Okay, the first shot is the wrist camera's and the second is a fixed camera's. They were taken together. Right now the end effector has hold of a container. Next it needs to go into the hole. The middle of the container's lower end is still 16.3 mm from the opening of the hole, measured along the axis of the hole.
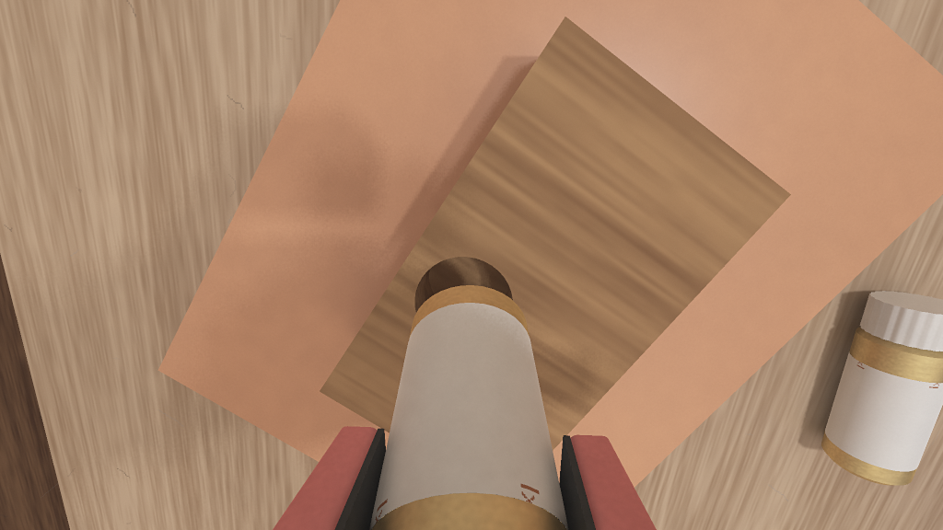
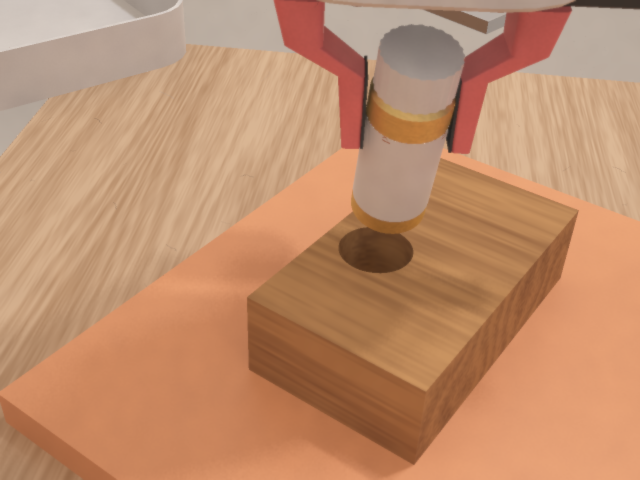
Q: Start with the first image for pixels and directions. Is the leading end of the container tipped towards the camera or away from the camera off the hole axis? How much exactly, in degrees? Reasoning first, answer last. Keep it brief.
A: Leading end at [469, 327]
30 mm back along its center line: [469, 455]
If it were straight, that would be at [457, 416]
The difference has a component of 41.1 px away from the camera
At about 5.76 px/mm, that's 41.1 / 5.76 = 7.1 mm
Its back end leans asin(7.1 / 30) = 14° that way, so its leading end points towards the camera
Answer: 14 degrees towards

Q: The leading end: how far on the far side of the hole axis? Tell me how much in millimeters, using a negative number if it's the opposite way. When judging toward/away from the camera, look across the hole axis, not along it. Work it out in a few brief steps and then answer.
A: The first image: leading end at [469, 327], hole at [463, 304]
The second image: leading end at [387, 208], hole at [375, 249]
Let g be the gap along the axis, d the offset away from the first image's camera, and s the offset to the right in the first image
s ≈ 2.3 mm
In the first image it looks 4.6 mm out along the axis: 0.37 g + 0.93 d - 0.03 s = 4.6
In the second image it looks 13.7 mm out along the axis: 0.79 g - 0.61 d - 0.05 s = 13.7
Solving: g = 16.3 mm, d = -1.5 mm
Answer: -1.5

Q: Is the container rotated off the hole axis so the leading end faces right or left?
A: Left
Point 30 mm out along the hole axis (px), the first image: [451, 363]
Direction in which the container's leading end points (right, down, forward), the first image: [0.00, -0.51, 0.86]
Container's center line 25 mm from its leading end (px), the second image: [398, 155]
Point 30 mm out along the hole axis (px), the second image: [382, 174]
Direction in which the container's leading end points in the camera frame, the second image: [-0.08, 0.61, 0.78]
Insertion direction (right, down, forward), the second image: [-0.03, 0.79, 0.61]
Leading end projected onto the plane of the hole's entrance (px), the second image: [383, 247]
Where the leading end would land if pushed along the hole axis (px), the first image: [473, 300]
